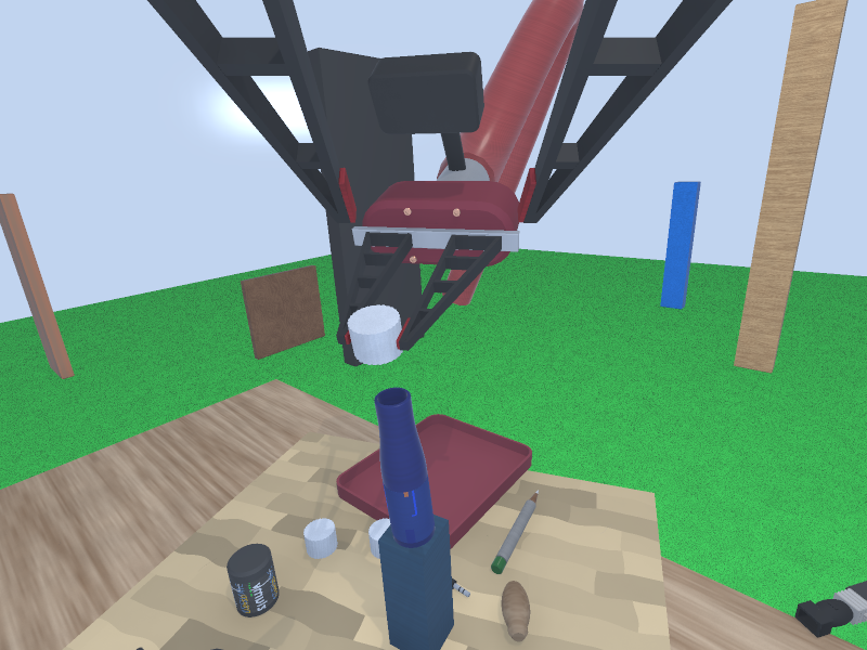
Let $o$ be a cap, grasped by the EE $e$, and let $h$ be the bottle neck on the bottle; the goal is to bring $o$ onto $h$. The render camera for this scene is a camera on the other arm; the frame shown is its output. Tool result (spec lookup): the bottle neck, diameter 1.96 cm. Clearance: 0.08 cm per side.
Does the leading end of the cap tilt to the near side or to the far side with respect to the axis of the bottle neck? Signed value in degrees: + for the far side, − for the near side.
11.3

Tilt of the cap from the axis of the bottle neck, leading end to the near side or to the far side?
far side

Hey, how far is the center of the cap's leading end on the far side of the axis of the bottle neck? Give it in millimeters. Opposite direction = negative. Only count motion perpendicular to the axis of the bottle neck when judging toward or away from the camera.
1.7

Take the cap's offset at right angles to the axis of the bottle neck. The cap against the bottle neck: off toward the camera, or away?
away
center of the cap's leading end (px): (379, 349)
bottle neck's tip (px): (392, 396)
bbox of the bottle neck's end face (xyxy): [374, 387, 410, 407]
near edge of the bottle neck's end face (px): (394, 406)
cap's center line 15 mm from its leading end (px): (374, 324)
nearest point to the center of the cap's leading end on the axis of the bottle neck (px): (384, 349)
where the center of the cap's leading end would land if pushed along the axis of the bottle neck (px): (387, 396)
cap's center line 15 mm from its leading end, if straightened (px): (374, 322)
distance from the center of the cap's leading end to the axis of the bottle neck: 3.2 mm
